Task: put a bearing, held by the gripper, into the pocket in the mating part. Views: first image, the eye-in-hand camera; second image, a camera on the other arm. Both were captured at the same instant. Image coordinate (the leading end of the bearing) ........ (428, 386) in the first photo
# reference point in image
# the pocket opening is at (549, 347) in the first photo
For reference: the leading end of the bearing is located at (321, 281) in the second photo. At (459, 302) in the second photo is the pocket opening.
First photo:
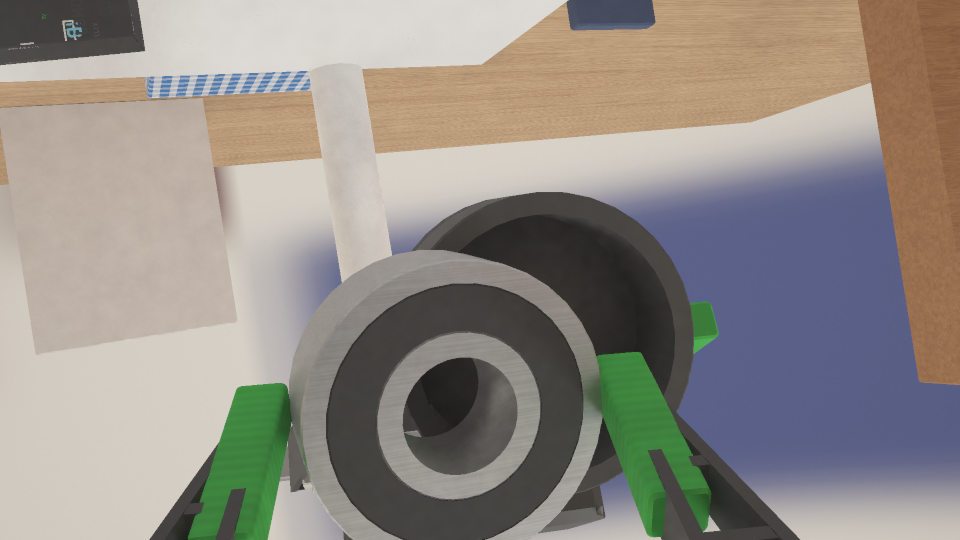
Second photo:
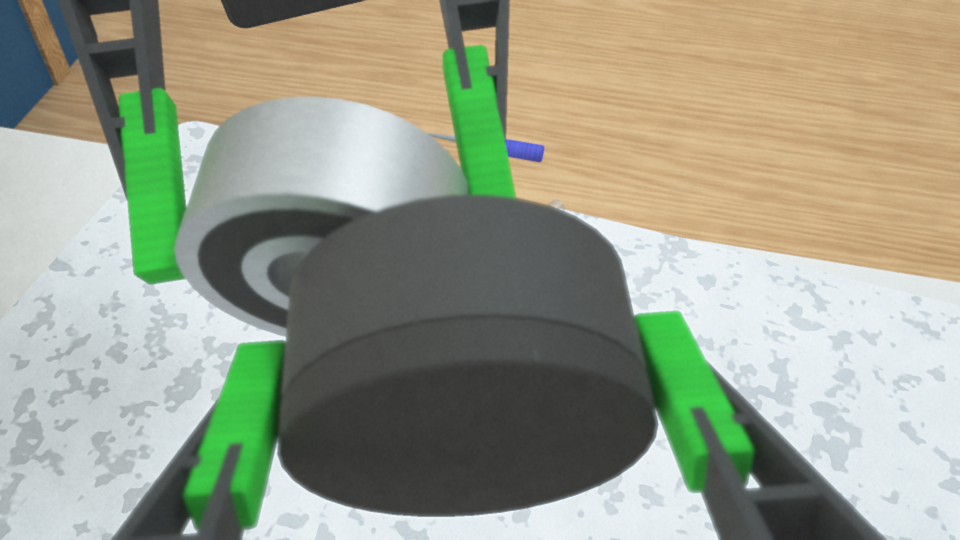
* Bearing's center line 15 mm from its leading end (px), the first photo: (453, 409)
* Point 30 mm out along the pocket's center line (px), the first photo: (605, 380)
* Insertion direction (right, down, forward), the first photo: [-0.17, -0.06, 0.98]
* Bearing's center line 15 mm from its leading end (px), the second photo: (335, 208)
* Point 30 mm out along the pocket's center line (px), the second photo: (449, 169)
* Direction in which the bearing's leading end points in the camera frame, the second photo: [-0.06, 0.84, -0.54]
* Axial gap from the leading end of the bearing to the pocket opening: 4 mm
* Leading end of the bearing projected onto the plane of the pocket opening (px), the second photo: (320, 299)
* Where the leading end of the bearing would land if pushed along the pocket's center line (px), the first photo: (426, 382)
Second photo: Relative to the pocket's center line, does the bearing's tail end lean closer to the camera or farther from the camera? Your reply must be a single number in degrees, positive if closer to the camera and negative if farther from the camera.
4
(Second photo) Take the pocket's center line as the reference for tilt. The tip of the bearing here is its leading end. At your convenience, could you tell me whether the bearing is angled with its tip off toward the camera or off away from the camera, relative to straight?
Away
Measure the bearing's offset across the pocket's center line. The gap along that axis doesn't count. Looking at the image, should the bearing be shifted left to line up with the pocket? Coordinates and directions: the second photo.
No
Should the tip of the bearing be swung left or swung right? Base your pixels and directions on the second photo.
It should be swung right.
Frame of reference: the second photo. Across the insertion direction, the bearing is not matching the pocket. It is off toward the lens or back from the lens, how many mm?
Toward the lens, 2 mm.
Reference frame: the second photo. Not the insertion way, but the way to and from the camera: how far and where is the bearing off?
2 mm too close to the camera
